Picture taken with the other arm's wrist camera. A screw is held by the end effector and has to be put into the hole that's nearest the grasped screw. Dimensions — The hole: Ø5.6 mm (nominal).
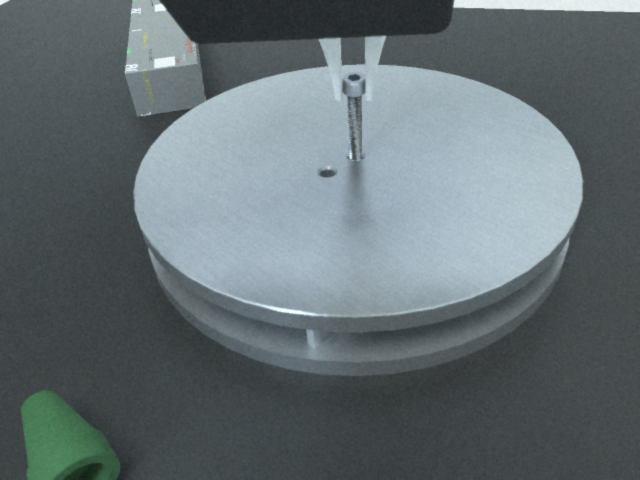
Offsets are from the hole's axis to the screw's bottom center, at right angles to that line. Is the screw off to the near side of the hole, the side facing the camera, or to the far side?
near

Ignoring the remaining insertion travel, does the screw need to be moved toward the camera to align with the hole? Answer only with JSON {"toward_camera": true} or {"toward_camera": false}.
{"toward_camera": false}

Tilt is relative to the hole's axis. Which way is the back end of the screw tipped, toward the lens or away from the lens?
Toward the lens

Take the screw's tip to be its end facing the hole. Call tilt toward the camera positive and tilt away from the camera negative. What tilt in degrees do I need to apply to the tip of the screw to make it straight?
+6°

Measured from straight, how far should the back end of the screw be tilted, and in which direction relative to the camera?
6°, away from the camera
